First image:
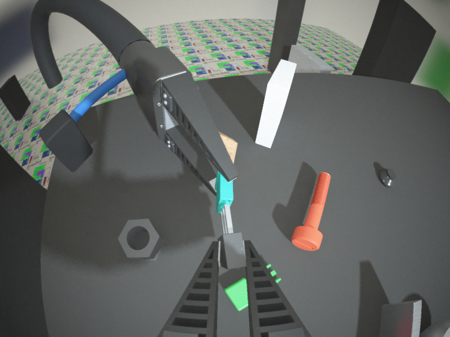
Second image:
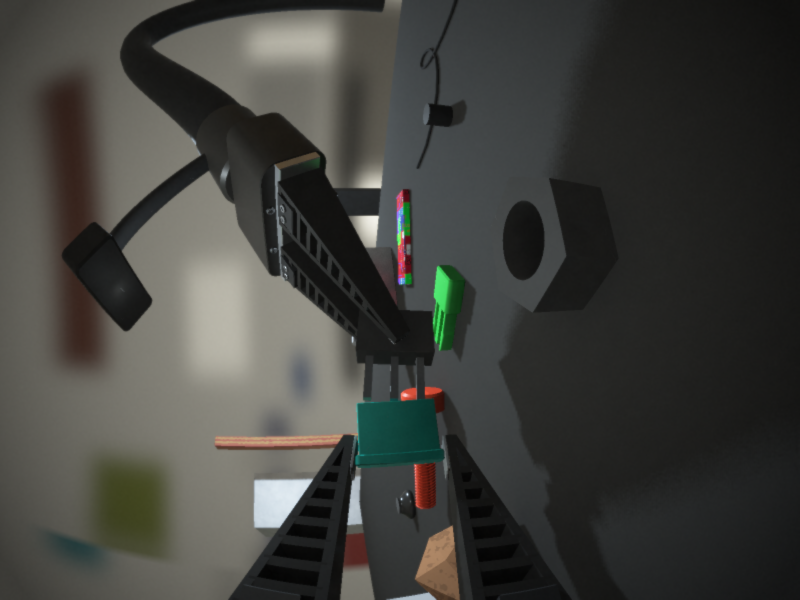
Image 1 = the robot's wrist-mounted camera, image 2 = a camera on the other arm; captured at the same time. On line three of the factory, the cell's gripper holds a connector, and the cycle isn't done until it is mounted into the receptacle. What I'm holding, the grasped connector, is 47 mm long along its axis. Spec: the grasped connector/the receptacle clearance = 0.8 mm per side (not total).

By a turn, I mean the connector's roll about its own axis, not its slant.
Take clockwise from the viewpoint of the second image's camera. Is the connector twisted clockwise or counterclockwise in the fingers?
Counterclockwise

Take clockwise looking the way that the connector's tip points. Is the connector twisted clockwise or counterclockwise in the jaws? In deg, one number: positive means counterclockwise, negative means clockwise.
-10

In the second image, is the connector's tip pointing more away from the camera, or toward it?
Toward

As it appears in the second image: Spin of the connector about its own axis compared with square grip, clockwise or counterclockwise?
Counterclockwise

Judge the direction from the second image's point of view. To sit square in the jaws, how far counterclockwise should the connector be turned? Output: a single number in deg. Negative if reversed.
-10
